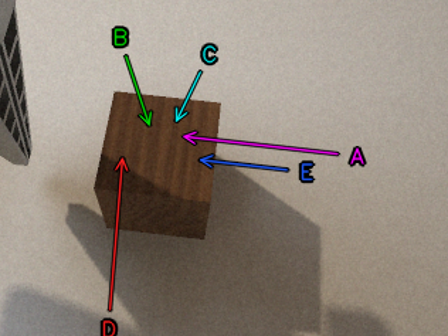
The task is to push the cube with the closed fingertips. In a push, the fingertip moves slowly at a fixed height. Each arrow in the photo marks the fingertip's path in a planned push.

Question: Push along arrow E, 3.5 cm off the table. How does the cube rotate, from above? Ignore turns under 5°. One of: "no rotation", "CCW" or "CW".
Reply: no rotation
